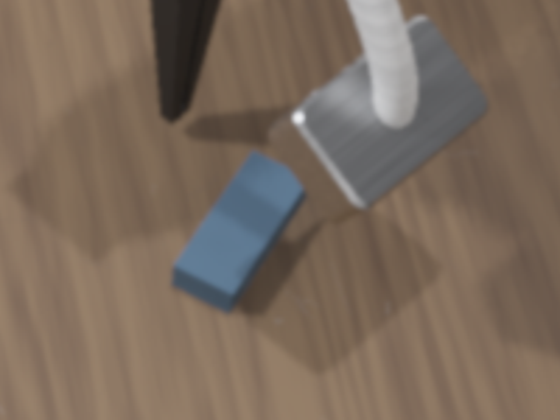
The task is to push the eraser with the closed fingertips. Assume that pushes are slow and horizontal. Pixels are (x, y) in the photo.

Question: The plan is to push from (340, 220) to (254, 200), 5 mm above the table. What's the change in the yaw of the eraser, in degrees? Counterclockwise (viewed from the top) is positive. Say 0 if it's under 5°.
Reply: 28
